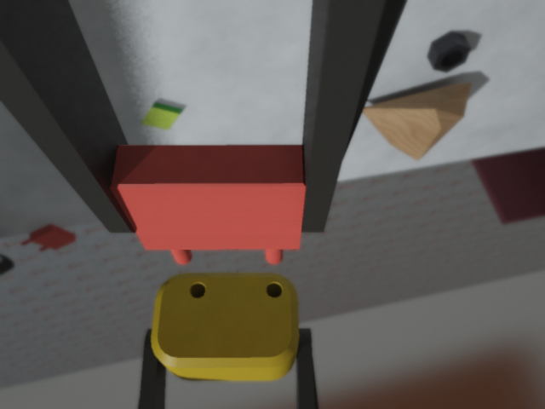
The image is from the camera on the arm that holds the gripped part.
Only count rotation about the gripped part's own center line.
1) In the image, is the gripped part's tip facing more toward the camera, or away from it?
Away
